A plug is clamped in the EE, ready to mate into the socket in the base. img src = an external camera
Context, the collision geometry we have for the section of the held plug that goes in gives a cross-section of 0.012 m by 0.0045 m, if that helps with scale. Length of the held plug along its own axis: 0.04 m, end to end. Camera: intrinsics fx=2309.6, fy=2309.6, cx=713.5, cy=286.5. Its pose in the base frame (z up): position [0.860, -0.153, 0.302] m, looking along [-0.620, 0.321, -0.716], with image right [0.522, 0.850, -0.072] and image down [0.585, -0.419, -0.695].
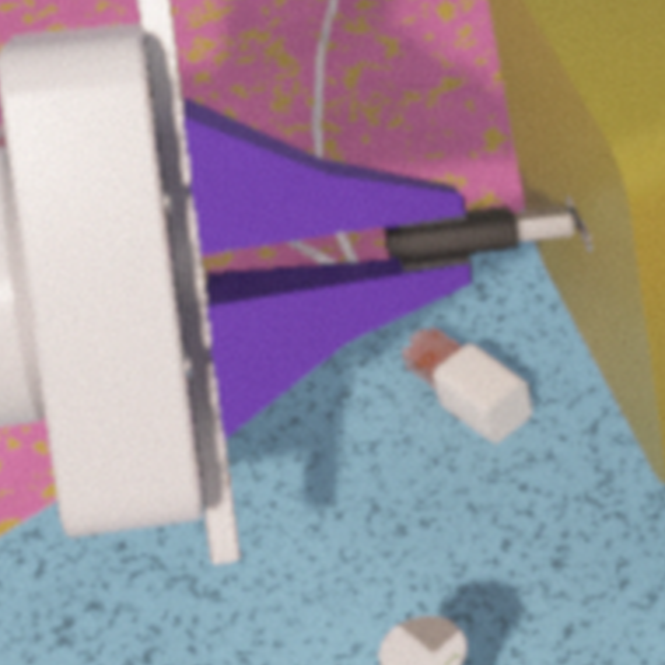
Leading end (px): (568, 220)
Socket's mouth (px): (578, 222)
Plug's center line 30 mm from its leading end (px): (431, 236)
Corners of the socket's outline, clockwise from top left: (567, 196), (587, 232), (590, 248), (570, 213)
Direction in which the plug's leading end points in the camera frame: [0.97, -0.12, 0.20]
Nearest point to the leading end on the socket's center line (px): (569, 225)
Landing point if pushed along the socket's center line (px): (578, 217)
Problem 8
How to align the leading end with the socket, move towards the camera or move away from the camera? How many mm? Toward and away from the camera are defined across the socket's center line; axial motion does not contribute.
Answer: Hard to tell from this view: probably between 7 mm towards and 12 mm away. A closer look or another angle would help.
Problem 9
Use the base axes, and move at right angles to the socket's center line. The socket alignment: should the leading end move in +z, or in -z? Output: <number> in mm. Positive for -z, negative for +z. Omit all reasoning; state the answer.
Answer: 2
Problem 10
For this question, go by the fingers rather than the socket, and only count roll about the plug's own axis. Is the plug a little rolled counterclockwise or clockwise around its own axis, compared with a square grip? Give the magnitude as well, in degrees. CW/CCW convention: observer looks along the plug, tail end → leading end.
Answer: Hard to tell from this view: probably between 23° clockwise and 7° counterclockwise. A closer look or another angle would help.
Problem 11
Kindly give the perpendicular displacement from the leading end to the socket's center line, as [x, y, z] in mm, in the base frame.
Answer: [0.0, 0.0, -1.6]
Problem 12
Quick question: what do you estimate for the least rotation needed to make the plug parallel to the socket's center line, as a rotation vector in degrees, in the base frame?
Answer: [7, -1, 10]
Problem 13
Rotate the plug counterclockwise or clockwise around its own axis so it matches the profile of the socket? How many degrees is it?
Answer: Unclear from this view: probably between 38° clockwise and 8° clockwise. A closer look or another angle would help.
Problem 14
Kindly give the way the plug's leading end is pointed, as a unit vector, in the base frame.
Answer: [0.32, 0.94, -0.13]
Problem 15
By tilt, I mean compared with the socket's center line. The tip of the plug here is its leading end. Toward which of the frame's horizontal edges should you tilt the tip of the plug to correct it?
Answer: Toward the top edge
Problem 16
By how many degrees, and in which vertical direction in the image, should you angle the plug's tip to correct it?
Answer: 12° up
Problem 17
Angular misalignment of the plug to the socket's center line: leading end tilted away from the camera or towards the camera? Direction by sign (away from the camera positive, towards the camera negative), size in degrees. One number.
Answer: -2
